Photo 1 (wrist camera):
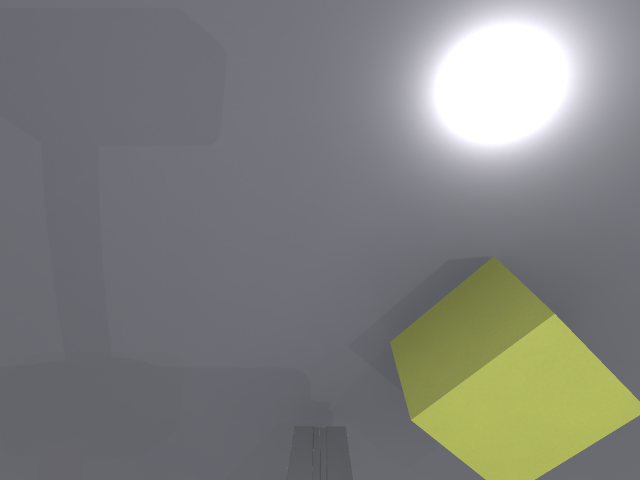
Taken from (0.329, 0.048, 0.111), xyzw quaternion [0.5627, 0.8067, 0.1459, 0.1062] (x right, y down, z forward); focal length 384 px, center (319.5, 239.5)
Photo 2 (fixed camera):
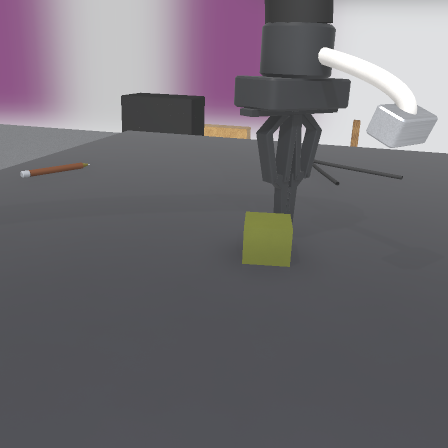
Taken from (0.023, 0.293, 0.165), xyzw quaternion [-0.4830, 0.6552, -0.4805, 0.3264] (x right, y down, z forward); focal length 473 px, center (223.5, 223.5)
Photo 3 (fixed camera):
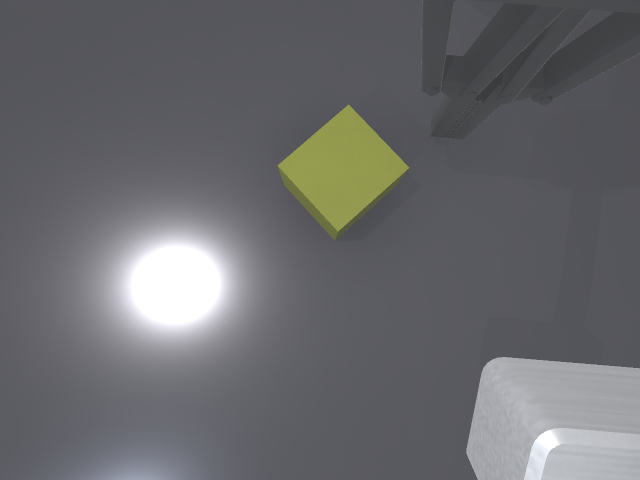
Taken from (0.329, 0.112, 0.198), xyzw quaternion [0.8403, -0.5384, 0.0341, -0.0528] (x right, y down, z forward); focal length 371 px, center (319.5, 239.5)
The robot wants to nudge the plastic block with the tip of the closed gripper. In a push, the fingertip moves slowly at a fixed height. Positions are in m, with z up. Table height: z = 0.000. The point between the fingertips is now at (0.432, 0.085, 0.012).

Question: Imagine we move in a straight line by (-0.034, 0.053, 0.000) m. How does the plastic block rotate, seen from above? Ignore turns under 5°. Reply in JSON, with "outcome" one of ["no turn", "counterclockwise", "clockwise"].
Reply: {"outcome": "counterclockwise"}
